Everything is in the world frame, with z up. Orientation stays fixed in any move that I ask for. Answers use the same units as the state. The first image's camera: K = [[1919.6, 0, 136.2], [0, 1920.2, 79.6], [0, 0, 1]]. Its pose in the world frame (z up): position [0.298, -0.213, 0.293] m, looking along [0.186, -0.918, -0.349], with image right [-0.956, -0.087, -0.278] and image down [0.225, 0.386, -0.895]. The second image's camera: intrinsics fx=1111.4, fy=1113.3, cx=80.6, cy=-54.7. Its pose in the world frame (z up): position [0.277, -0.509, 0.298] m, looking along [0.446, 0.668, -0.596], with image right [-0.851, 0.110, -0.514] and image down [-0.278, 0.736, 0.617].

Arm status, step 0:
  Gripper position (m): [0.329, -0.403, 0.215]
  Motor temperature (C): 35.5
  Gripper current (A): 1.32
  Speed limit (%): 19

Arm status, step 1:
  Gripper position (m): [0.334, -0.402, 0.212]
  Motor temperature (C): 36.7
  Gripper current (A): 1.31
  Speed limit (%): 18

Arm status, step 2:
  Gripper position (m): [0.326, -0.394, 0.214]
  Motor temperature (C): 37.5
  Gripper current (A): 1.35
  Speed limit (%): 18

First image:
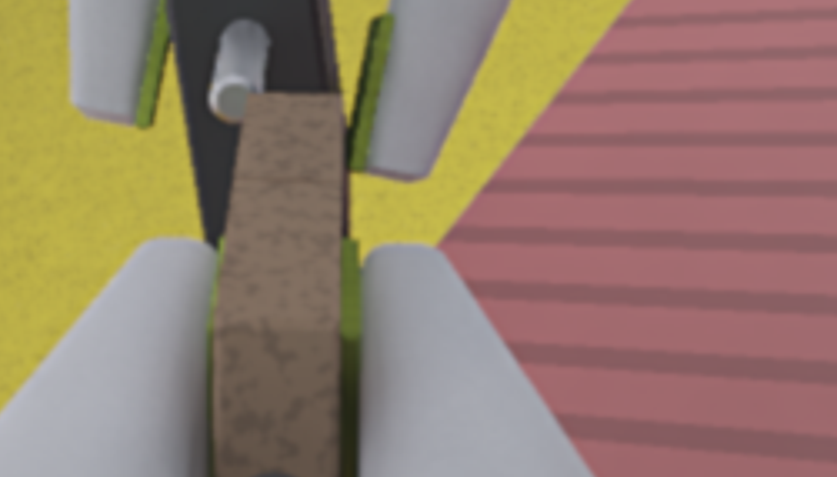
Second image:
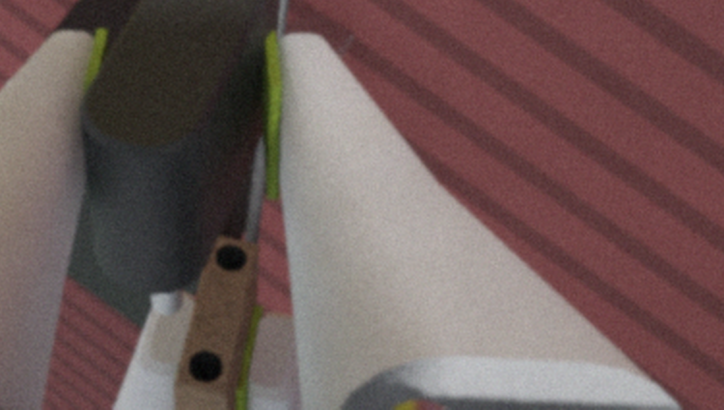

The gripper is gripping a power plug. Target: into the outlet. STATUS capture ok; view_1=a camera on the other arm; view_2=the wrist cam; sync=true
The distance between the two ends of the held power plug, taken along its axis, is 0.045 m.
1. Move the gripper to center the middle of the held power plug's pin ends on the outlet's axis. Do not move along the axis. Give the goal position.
[0.322, -0.394, 0.214]

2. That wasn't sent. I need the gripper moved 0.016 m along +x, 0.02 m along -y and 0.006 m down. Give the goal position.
[0.342, -0.414, 0.208]

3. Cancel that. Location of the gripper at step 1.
[0.334, -0.402, 0.212]
